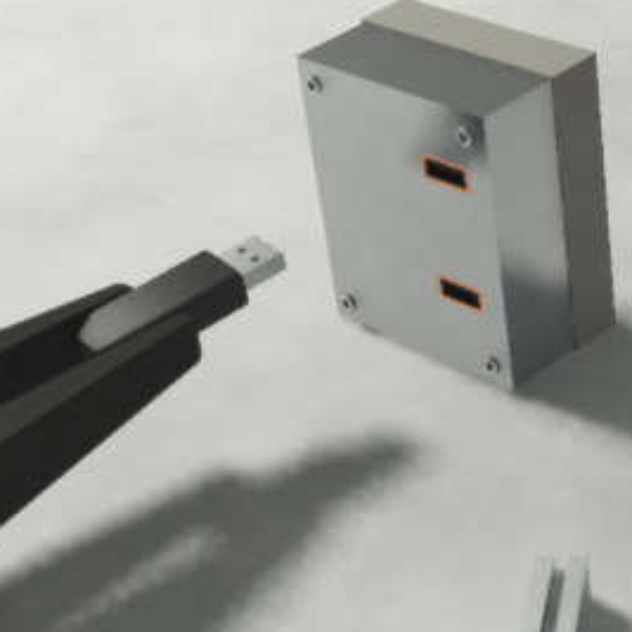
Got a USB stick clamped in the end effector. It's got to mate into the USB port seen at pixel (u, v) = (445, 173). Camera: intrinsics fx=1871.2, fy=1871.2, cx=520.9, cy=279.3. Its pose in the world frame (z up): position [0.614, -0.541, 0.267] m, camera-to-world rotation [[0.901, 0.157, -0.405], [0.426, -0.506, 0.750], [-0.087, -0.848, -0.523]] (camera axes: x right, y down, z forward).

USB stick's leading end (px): (270, 251)
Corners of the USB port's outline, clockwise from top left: (424, 157), (464, 171), (466, 190), (427, 175)
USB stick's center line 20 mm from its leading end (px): (198, 292)
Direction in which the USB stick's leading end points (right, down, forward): [0.75, -0.47, 0.47]
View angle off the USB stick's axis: 68°
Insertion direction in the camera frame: [0.66, -0.44, 0.61]
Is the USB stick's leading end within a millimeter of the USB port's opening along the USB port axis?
No
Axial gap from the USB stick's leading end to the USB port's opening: 26.6 mm
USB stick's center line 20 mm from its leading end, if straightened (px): (203, 290)
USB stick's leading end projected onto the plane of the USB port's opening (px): (354, 202)
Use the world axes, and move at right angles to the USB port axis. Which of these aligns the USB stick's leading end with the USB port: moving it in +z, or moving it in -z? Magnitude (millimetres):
17.4 mm +z
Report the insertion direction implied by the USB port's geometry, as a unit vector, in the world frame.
[0.28, 0.96, 0.00]
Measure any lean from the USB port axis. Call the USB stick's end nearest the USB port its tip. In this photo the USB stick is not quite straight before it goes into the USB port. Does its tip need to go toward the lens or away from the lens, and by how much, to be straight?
Away from the lens, 9°
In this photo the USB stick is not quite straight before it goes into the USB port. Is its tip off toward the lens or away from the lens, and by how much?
Toward the lens, 9°
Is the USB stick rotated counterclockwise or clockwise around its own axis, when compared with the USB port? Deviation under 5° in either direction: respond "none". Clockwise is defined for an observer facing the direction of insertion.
none
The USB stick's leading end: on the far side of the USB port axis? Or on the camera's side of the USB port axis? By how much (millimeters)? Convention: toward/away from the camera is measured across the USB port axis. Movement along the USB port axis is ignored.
36.6 mm to the far side
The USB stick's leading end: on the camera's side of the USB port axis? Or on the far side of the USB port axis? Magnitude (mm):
36.6 mm to the far side
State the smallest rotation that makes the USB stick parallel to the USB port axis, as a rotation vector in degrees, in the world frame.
[-5, 1, 8]
